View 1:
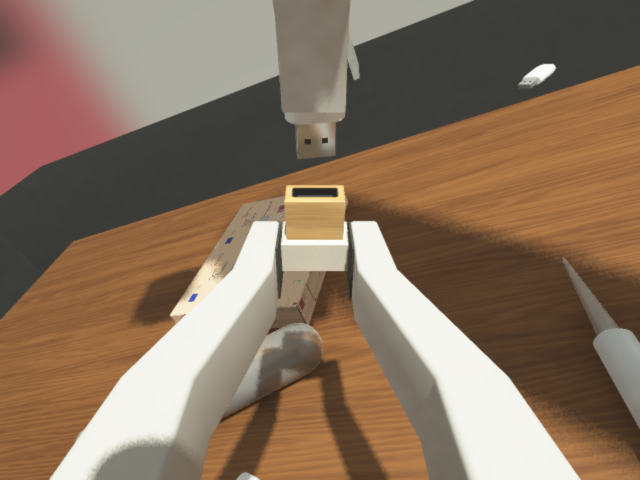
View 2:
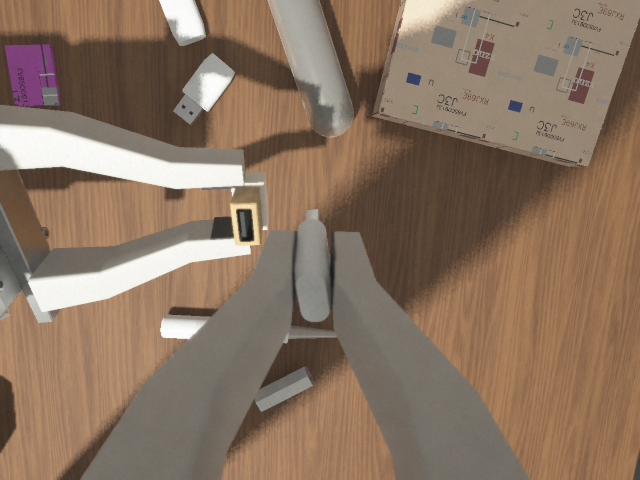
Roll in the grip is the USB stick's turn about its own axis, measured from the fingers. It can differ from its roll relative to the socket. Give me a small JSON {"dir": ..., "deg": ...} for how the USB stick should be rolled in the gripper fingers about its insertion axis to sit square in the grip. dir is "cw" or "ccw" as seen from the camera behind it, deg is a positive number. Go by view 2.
{"dir": "cw", "deg": 9}
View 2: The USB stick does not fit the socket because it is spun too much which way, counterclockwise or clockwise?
counterclockwise
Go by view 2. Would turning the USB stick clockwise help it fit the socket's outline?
Yes.
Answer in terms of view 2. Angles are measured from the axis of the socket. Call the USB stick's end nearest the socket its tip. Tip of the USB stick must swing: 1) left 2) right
1
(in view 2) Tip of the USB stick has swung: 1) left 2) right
2
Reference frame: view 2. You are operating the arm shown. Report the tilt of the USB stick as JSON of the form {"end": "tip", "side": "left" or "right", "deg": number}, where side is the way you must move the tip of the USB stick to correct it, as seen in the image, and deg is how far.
{"end": "tip", "side": "left", "deg": 3}
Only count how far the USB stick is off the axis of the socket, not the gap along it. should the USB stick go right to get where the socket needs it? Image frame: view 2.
no
